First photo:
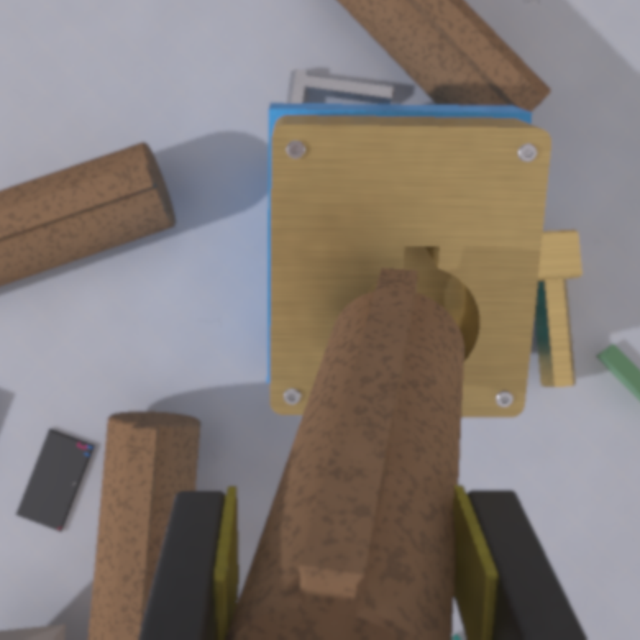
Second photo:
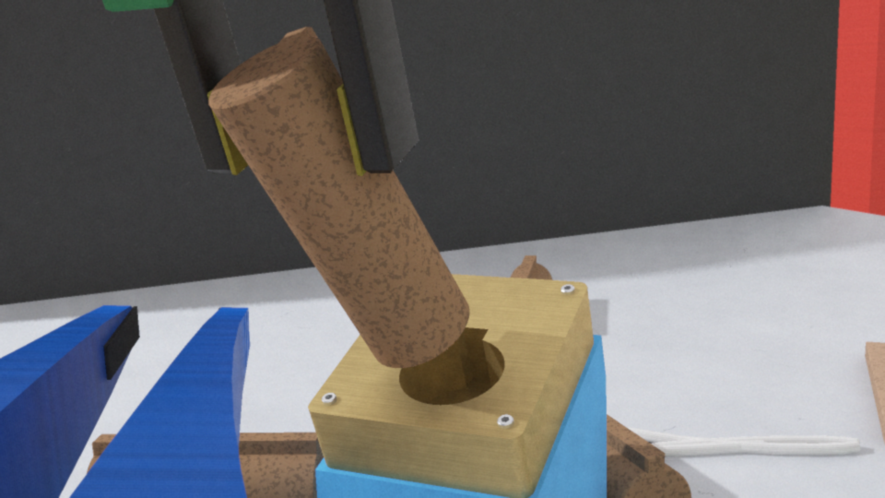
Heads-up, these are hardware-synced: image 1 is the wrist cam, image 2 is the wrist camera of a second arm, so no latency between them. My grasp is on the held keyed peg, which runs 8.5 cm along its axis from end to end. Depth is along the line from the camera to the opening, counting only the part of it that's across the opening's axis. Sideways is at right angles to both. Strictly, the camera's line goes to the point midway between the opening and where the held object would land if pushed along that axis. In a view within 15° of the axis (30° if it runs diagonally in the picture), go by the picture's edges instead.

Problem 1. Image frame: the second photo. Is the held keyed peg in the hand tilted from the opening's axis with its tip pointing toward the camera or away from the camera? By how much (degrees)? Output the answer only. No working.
Away, 2°
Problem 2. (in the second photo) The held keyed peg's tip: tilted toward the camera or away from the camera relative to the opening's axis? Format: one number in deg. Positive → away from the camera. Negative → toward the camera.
2
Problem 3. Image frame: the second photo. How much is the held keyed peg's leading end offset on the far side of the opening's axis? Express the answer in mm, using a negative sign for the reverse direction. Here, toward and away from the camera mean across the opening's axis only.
3
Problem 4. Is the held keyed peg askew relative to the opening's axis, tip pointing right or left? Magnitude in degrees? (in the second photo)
Right, 15°
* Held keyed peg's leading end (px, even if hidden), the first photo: (396, 346)
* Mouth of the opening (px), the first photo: (417, 326)
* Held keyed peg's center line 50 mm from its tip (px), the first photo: (367, 499)
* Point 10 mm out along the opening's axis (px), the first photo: (423, 341)
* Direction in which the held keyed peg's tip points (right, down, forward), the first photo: [0.21, -0.40, 0.89]
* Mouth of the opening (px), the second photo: (451, 369)
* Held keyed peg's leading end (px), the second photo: (422, 330)
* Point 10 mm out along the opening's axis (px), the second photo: (445, 341)
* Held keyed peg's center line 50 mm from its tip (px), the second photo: (336, 189)
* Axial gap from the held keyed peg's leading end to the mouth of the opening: 13 mm
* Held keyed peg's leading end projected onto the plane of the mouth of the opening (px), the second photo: (430, 367)
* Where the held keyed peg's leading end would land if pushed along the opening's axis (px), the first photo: (390, 325)
